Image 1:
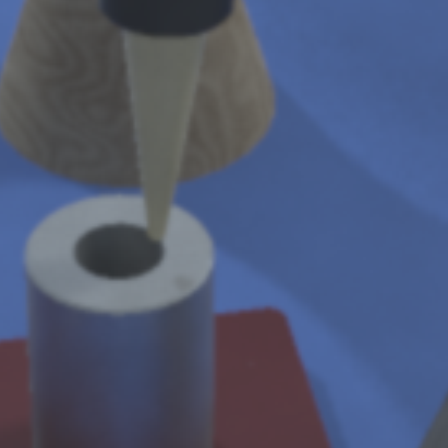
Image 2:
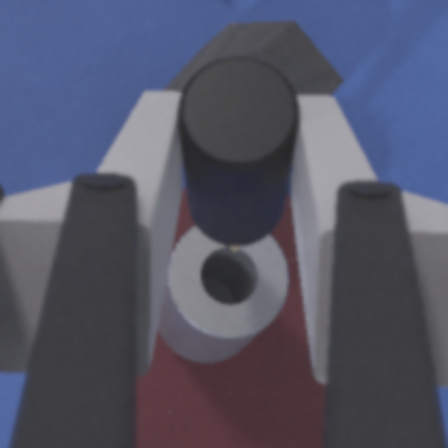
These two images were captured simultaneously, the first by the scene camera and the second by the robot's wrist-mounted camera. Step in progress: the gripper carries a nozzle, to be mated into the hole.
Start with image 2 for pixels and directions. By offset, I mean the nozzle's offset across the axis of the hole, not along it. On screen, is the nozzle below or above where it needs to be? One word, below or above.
above

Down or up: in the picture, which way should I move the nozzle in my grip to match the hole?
down

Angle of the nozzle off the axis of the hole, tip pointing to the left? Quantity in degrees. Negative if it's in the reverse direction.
-8.5

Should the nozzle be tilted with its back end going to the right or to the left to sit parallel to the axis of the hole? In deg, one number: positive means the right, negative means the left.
8.5
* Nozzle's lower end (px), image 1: (156, 235)
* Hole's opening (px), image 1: (119, 251)
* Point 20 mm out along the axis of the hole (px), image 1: (116, 126)
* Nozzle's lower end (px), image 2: (235, 245)
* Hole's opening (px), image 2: (229, 275)
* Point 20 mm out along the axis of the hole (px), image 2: (245, 252)
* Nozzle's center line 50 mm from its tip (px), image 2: (237, 168)
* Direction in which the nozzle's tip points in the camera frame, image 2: [0.00, 0.41, 0.91]
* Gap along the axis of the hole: 4.0 mm
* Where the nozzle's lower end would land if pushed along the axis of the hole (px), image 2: (232, 250)
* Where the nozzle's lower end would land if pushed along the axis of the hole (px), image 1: (157, 260)

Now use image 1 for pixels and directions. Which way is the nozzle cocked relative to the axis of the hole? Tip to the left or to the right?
Left

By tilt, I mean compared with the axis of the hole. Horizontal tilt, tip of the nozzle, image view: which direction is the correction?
Right
